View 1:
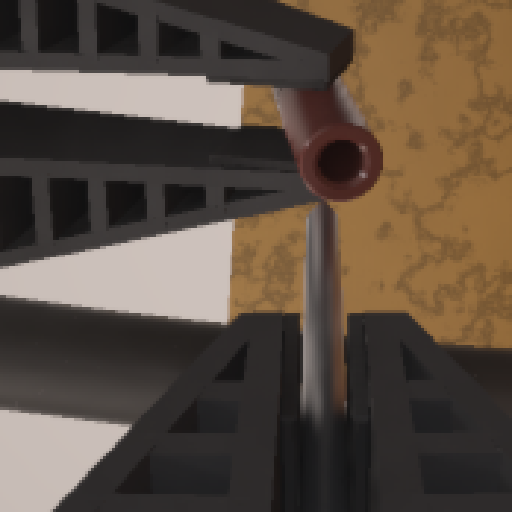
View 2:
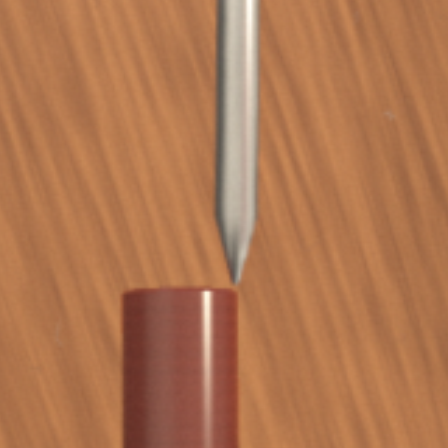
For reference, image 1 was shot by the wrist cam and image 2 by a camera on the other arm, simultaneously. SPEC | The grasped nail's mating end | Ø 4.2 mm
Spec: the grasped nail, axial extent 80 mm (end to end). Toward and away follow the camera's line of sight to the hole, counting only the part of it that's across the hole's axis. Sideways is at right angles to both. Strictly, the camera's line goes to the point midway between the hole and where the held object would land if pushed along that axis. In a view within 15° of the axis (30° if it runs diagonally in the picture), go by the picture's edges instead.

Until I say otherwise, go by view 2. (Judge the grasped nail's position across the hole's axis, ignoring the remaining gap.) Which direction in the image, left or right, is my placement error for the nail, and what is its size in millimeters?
Right, 5.2 mm
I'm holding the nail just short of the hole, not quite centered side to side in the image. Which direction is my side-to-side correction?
Leftward.
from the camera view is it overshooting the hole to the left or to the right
to the right
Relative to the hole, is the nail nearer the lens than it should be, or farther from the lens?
Nearer
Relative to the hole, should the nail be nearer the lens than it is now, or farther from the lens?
Farther
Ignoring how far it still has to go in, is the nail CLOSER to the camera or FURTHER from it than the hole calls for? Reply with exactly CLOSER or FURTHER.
CLOSER
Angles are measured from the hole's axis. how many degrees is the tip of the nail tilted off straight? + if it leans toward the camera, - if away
-8°
